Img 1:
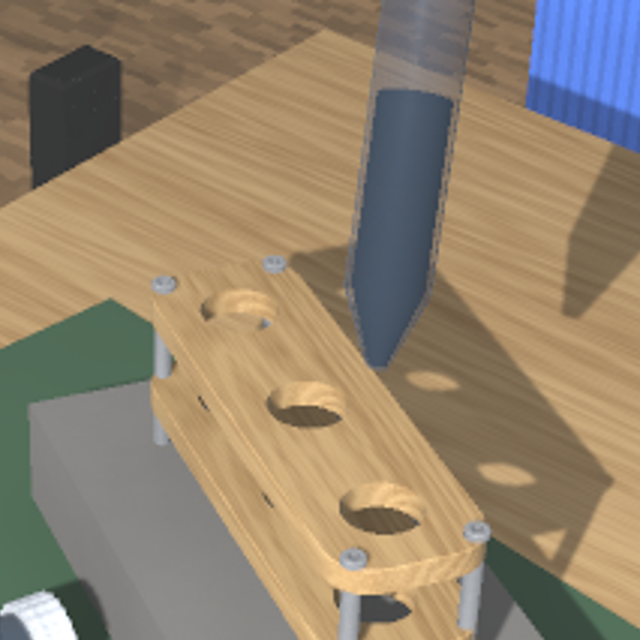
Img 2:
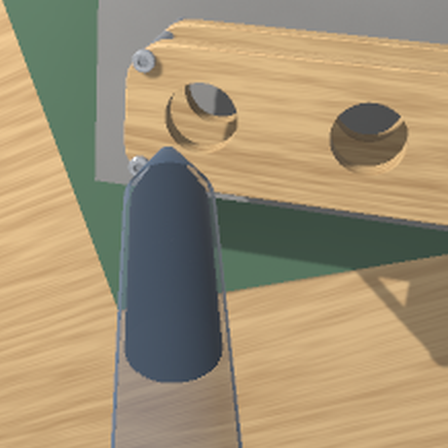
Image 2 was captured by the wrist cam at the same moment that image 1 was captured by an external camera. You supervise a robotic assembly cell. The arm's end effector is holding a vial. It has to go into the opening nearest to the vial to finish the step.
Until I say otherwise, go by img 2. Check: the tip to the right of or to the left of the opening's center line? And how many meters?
0.000 m
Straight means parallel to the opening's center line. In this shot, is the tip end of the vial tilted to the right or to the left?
It's tilted to the left.
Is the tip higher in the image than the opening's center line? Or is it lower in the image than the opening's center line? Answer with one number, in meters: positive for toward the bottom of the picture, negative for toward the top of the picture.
-0.005
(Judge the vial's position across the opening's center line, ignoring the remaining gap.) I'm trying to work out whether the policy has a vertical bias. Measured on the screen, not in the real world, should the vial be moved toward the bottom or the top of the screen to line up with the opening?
Bottom
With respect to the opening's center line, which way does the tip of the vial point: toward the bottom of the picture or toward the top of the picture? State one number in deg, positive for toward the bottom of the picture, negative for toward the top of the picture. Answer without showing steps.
-12
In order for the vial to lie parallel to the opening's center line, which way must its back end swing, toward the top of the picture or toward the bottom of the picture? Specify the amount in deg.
12° up
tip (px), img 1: (376, 367)
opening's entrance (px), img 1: (382, 508)
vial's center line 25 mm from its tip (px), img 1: (391, 263)
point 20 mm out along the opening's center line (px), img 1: (387, 442)
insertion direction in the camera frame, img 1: [-0.02, 0.73, 0.68]
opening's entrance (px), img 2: (201, 118)
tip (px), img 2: (168, 155)
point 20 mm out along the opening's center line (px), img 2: (186, 141)
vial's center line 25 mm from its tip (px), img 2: (169, 217)
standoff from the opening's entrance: 0.043 m
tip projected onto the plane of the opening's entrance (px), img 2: (201, 103)
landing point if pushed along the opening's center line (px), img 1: (365, 512)
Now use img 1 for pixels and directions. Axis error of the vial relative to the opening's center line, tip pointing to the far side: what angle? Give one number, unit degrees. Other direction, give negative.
-18
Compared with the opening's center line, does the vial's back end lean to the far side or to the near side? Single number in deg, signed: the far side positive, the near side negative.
18
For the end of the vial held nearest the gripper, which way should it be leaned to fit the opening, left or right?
left
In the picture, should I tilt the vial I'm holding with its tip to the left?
No
